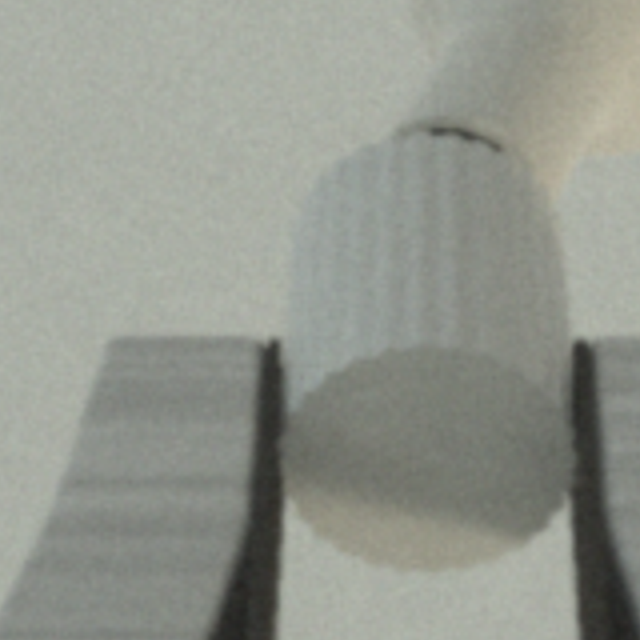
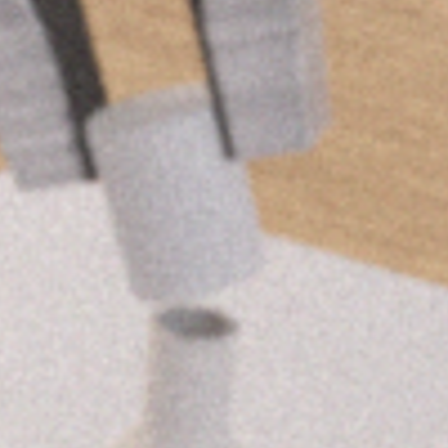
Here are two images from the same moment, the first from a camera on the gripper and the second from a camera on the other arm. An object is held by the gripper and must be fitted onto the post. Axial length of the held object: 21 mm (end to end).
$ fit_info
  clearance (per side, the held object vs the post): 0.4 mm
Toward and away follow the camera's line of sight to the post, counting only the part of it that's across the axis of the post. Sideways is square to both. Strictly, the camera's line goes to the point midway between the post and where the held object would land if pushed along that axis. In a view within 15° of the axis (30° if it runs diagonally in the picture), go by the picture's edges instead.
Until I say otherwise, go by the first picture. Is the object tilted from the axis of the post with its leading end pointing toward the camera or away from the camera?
away
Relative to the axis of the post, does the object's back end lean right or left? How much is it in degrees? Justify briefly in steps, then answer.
Leading end at (427, 244)
20 mm back along its center line: (427, 451)
If it were straight, that would be at (310, 440)
The difference has a component of 105.5 px right
At about 17.29 px/mm, that's 105.5 / 17.29 = 6.1 mm
Its back end leans asin(6.1 / 20) = 18° that way, so its leading end points left
=> right, 18 degrees
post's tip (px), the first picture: (460, 189)
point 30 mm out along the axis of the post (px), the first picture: (287, 480)
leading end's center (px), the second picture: (198, 275)
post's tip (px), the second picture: (194, 322)
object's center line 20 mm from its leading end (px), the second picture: (157, 115)
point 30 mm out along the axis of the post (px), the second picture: (215, 84)
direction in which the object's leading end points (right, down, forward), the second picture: [0.23, 0.83, 0.50]
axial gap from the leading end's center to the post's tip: 6.2 mm
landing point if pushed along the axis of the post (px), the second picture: (194, 322)
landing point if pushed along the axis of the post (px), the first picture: (459, 190)
